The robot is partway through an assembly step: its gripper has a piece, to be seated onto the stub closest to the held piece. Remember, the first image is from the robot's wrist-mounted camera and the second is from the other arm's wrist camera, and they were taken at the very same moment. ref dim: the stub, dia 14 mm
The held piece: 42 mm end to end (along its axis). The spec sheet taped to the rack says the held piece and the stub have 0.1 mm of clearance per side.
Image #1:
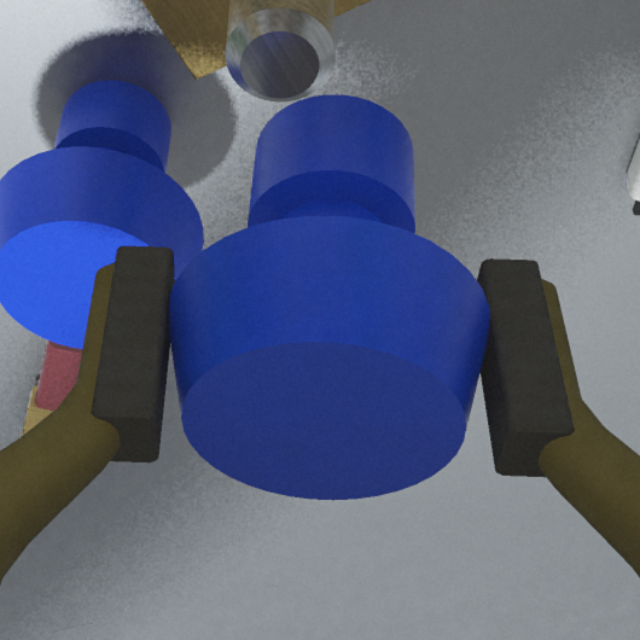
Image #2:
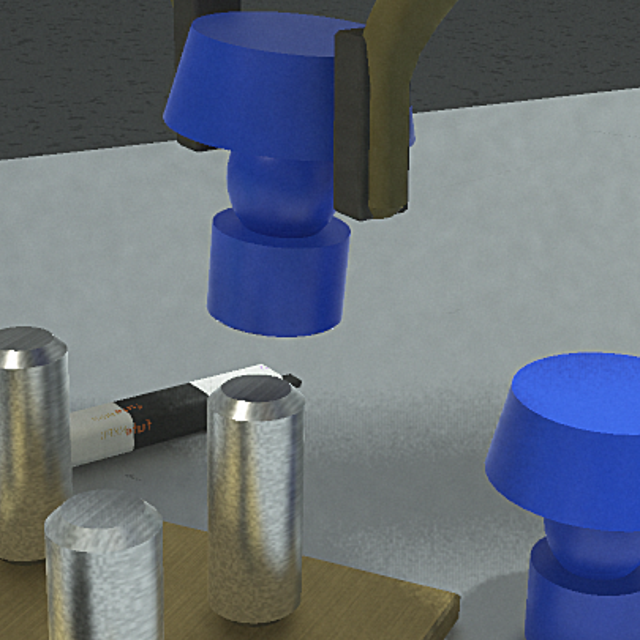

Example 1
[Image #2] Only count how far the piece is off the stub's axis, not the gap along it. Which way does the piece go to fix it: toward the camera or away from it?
Toward the camera, 10.5 mm.
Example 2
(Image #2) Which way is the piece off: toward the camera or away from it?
Away from the camera, 10.5 mm.
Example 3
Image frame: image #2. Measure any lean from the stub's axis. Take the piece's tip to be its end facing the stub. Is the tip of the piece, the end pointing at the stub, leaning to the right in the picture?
No
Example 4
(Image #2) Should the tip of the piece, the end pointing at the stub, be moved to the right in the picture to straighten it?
Yes
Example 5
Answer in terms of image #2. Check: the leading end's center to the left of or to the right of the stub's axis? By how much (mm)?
2.5 mm right
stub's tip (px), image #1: (279, 65)
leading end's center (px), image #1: (334, 155)
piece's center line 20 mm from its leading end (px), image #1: (328, 273)
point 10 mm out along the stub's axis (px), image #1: (278, 114)
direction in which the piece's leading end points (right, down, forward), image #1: [0.08, -0.79, 0.61]
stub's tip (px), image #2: (256, 388)
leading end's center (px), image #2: (274, 311)
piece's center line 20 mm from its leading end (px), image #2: (285, 182)
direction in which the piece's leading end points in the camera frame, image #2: [-0.10, 0.93, 0.34]
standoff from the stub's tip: 7.6 mm
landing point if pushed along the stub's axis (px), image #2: (274, 359)
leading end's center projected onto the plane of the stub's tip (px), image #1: (333, 118)
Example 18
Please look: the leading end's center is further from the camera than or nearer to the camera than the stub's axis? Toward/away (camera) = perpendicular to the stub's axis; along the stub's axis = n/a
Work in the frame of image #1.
further
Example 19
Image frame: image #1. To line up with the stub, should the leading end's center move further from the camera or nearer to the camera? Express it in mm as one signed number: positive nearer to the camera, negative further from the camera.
+8.3
